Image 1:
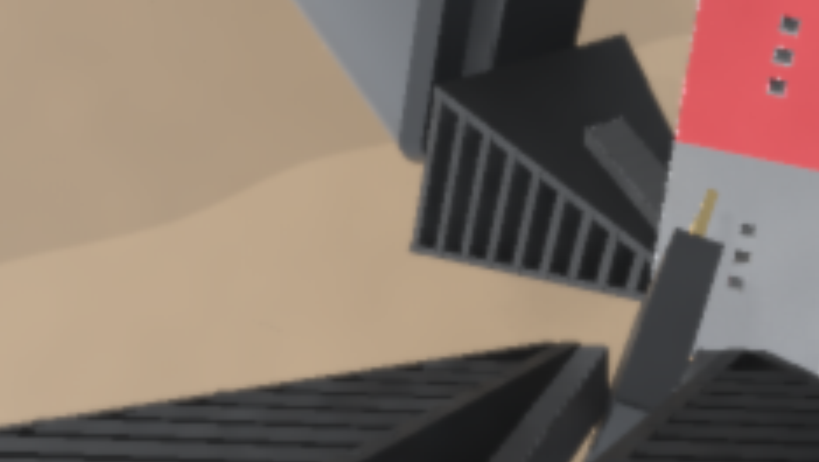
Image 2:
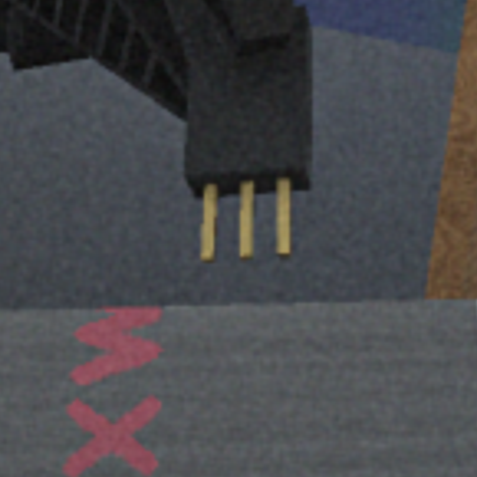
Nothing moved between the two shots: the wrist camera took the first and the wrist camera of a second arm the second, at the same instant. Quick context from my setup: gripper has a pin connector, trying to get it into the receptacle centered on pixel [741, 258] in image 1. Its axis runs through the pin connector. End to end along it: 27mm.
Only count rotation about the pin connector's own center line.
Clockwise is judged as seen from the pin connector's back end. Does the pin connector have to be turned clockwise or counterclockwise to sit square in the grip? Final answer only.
counterclockwise
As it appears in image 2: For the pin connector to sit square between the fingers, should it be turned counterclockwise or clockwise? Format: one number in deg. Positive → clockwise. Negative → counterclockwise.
23
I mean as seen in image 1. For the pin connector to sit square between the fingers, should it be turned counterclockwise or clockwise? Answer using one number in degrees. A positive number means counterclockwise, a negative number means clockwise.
23
